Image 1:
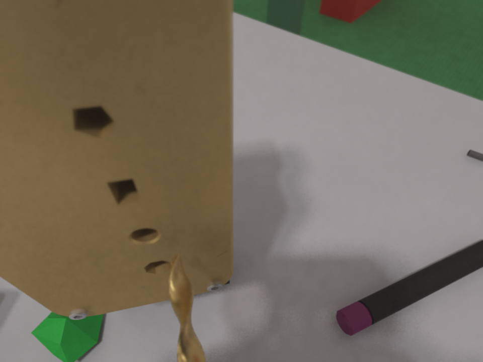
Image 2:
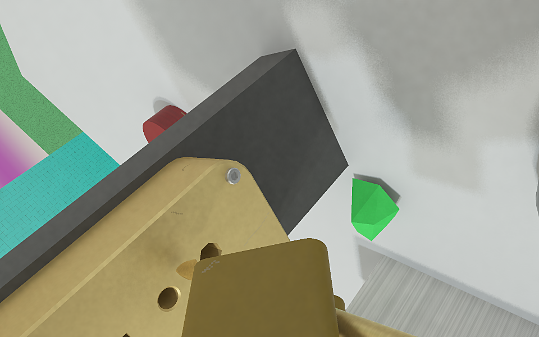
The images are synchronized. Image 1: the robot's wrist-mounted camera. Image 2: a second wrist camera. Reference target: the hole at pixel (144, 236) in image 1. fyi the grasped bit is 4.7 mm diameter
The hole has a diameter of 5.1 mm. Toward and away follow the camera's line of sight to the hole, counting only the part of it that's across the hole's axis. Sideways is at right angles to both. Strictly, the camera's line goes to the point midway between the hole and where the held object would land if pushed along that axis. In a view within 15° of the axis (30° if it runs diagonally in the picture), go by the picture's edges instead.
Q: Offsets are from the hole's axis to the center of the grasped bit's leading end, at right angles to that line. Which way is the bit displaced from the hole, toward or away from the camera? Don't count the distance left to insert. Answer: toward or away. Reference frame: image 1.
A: away
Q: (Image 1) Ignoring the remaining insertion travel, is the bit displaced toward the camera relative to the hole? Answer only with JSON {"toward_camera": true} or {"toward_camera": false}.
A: {"toward_camera": false}
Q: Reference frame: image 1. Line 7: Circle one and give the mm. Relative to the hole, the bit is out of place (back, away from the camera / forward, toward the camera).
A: Back, away from the camera, 5.8 mm
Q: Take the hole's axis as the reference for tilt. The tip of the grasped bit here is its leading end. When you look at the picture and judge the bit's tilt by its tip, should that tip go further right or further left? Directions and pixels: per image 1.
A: The tip should go further right.
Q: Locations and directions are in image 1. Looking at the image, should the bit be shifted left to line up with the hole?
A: Yes
